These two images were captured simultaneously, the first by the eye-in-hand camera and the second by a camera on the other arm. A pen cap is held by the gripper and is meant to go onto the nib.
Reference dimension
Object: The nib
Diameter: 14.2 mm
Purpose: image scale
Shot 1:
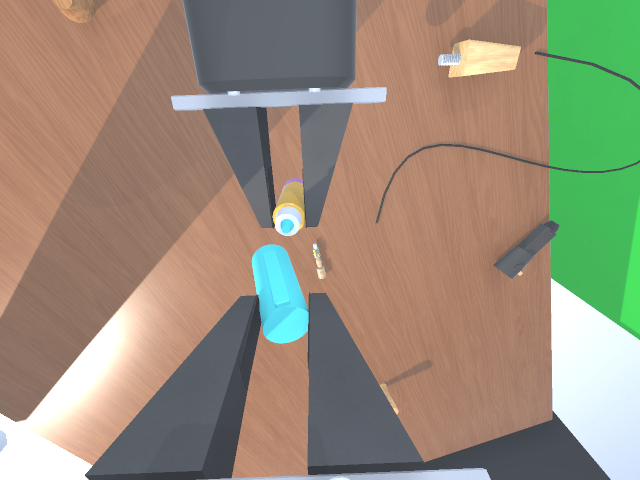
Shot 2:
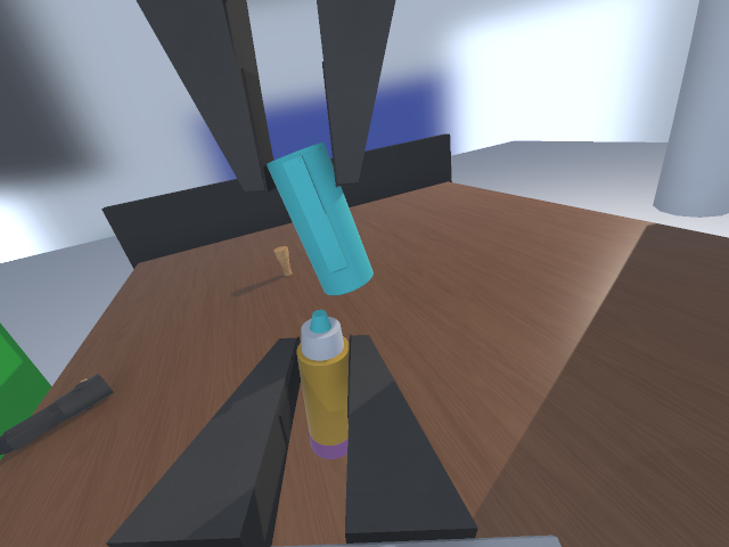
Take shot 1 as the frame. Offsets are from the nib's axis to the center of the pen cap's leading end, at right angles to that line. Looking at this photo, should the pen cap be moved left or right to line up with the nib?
It should be moved right.
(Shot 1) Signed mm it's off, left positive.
3.2 mm
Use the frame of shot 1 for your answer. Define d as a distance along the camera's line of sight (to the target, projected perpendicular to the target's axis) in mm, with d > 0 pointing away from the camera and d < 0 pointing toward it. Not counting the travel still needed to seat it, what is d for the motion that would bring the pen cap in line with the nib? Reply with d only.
-17.9
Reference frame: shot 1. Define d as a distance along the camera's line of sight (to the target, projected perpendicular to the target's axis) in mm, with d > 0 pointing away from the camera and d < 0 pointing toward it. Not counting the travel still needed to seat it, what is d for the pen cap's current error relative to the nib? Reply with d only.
17.9
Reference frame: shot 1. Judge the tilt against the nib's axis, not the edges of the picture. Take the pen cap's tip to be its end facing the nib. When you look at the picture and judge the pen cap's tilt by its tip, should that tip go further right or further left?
The tip should go further right.
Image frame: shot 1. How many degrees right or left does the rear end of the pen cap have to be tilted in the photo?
17.6° left.
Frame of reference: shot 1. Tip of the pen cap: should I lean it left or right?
Right.
